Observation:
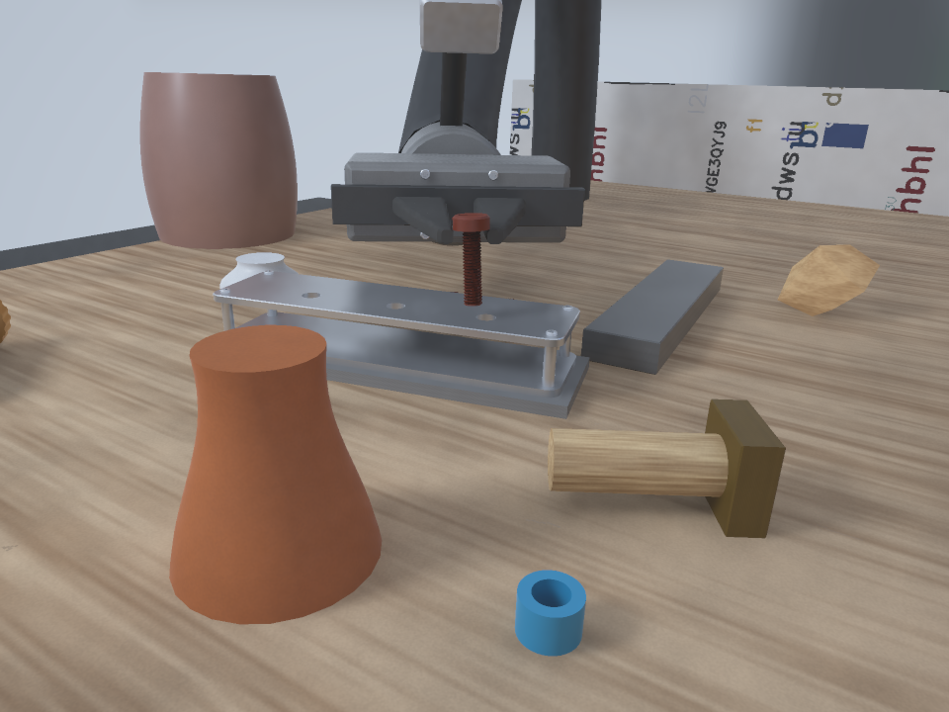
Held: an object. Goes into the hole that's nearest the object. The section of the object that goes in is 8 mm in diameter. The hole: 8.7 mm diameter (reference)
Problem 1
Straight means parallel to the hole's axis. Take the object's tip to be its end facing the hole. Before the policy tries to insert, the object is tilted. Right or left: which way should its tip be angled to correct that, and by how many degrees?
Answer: Left, 3 degrees

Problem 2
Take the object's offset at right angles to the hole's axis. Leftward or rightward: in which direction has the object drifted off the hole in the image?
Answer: Leftward

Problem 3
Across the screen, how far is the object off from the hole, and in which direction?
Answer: 5.7 mm to the left

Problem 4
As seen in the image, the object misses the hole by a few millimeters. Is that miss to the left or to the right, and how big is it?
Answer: To the left, 5.7 mm
